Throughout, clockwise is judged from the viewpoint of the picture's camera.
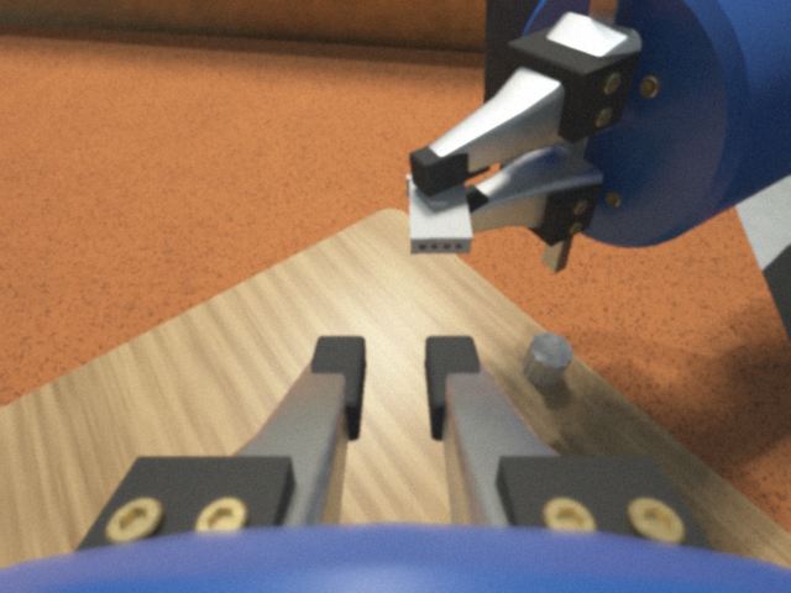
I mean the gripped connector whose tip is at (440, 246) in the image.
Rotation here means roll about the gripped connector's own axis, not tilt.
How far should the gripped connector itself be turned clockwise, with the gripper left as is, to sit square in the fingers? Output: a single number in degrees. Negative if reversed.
-6.1
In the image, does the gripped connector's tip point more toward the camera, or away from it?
Toward
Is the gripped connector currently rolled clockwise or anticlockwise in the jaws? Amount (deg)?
Clockwise, 6.1°
